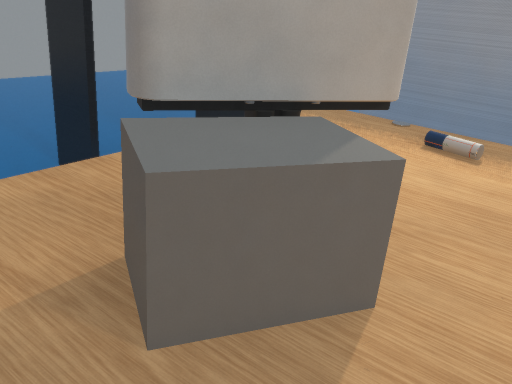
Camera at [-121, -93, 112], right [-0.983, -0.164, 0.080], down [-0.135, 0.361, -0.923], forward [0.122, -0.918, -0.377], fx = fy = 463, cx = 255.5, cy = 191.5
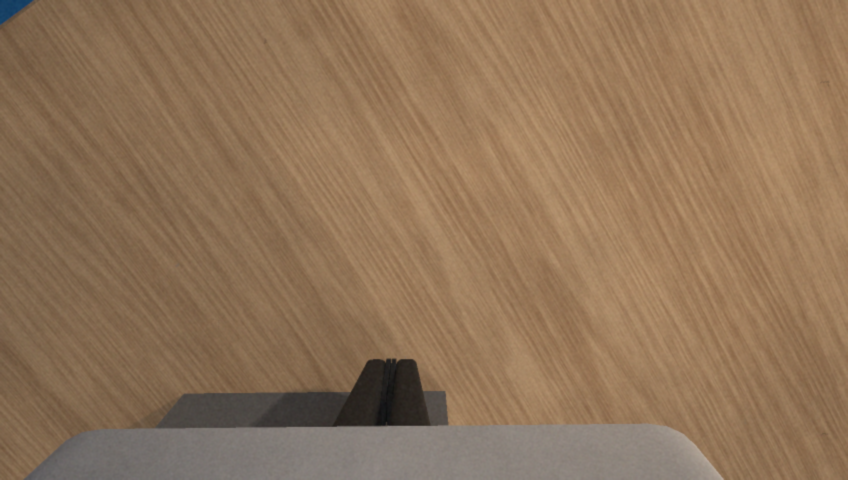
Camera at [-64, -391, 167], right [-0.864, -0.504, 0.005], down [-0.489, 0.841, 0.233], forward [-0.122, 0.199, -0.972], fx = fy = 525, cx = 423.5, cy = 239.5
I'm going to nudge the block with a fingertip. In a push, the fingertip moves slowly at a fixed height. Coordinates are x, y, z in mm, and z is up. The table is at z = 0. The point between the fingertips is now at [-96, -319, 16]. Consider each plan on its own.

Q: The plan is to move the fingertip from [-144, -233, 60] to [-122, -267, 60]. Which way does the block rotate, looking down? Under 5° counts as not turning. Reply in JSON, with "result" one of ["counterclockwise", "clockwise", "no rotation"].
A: {"result": "counterclockwise"}

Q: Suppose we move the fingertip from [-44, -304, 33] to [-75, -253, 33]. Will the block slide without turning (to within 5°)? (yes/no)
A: no

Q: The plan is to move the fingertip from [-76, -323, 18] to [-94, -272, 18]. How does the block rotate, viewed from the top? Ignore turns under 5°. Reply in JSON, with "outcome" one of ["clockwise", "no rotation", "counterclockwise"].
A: {"outcome": "no rotation"}

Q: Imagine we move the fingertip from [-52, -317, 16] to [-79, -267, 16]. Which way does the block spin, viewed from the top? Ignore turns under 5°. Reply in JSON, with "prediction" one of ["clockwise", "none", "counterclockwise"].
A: {"prediction": "counterclockwise"}
